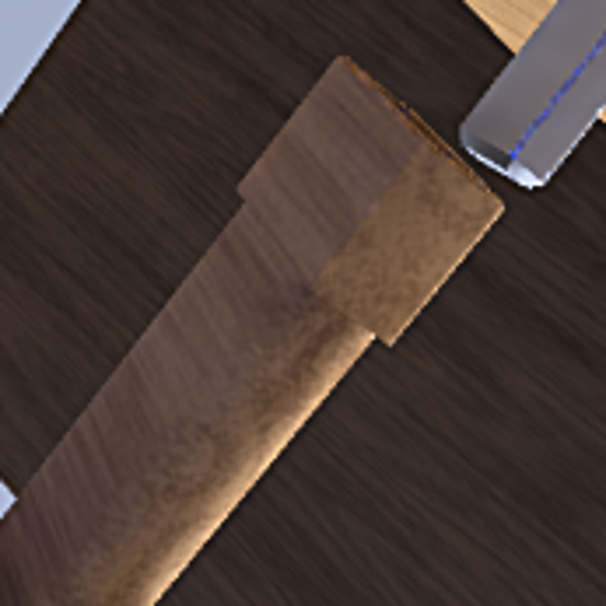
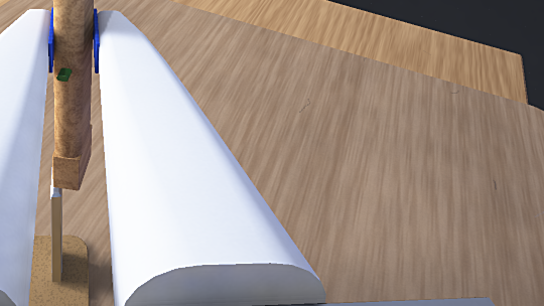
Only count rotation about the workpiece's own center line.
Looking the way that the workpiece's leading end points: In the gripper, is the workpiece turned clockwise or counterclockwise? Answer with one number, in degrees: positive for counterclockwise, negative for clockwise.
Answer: -13

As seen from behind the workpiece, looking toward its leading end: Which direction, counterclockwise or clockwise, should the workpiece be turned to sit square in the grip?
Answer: Counterclockwise

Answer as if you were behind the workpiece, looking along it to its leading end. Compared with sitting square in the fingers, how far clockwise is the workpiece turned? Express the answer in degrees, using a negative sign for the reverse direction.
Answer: +13

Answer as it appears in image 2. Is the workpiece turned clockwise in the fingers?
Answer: Yes
